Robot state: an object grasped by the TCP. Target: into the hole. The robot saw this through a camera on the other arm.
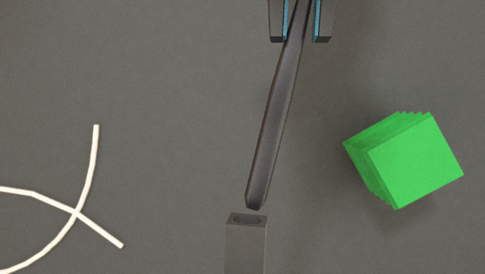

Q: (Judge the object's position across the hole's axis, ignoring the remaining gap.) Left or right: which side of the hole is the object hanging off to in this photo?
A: right
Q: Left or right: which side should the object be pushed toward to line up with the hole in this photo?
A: left
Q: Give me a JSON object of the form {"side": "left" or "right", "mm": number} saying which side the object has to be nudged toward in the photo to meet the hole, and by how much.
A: {"side": "left", "mm": 1.8}
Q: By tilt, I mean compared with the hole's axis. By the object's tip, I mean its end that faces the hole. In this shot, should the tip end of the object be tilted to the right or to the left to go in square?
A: It should be tilted to the right.
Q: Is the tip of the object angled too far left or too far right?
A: Too far left
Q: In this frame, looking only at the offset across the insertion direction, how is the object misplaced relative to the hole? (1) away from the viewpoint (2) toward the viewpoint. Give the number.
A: 1
